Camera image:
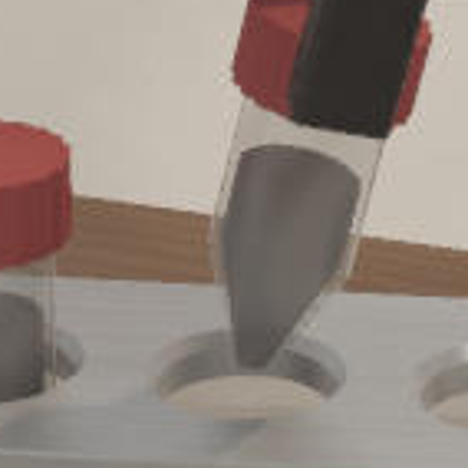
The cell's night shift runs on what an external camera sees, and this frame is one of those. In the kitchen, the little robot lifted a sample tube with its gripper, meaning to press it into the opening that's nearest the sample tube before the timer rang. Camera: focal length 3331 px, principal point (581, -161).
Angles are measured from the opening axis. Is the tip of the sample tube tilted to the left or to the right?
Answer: The tip is tilted to the left.
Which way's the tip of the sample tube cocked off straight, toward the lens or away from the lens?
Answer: Away
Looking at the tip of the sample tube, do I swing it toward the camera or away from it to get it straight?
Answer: Toward
